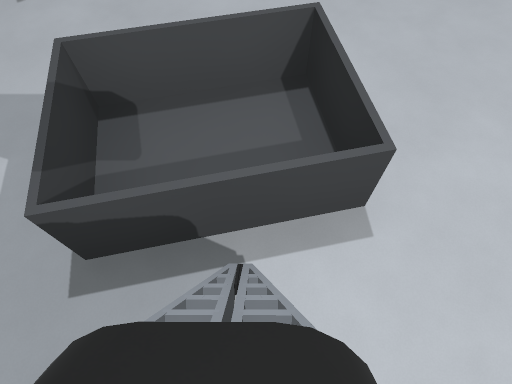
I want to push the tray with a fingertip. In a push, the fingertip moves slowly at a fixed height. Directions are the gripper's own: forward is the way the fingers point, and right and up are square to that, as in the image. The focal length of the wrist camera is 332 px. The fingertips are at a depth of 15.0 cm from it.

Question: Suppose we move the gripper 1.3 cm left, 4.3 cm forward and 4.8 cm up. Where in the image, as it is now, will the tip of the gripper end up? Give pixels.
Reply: (219, 154)

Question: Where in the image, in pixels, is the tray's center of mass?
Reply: (211, 131)

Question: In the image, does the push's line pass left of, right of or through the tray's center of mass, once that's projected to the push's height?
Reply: Through it

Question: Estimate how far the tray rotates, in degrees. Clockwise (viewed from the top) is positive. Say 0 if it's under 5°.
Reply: 0
